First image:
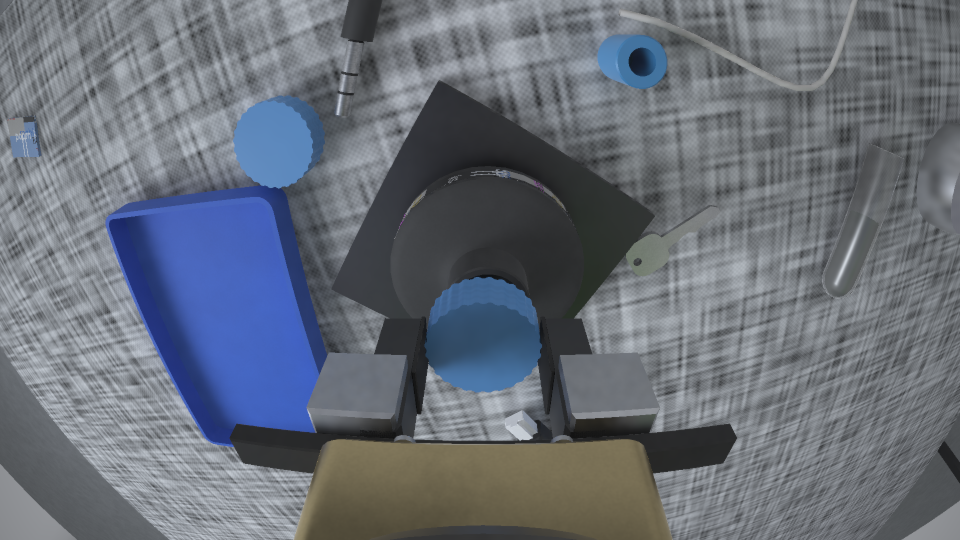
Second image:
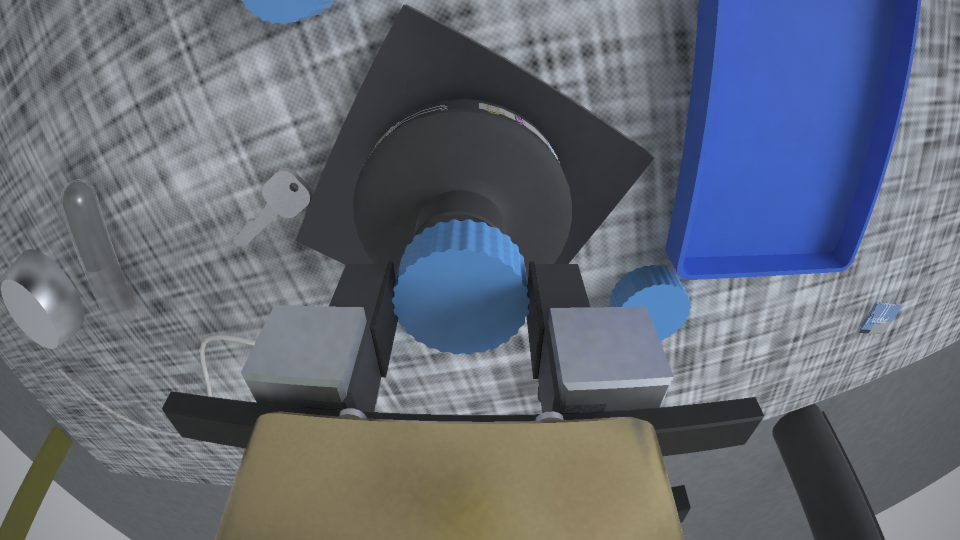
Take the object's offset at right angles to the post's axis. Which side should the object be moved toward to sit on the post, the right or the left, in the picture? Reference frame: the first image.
right
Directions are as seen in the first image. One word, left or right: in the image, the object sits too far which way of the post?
left
